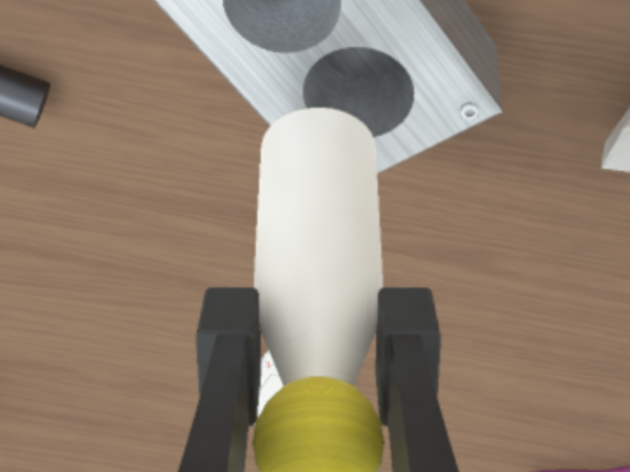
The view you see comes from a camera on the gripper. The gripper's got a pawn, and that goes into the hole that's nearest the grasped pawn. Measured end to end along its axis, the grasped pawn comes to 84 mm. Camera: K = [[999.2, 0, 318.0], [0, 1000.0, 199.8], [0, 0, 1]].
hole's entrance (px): (358, 94)
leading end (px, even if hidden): (318, 148)
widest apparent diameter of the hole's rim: 112 px
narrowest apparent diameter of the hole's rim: 91 px
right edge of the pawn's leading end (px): (372, 151)
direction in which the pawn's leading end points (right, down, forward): [0.00, -0.73, 0.68]
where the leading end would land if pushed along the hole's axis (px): (323, 111)
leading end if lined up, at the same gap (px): (355, 131)
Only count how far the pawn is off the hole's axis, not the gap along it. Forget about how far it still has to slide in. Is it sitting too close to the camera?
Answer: No
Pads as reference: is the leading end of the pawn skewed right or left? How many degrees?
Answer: 0°
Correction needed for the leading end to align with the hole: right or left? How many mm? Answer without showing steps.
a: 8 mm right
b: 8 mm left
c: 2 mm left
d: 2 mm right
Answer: a
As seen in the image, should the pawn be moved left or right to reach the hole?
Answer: Right
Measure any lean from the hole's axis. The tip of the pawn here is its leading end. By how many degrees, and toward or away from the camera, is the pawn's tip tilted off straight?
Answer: 5 degrees, toward the camera.
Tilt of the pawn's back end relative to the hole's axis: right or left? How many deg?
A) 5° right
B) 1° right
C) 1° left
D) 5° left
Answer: A
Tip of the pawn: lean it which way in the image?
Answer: Right
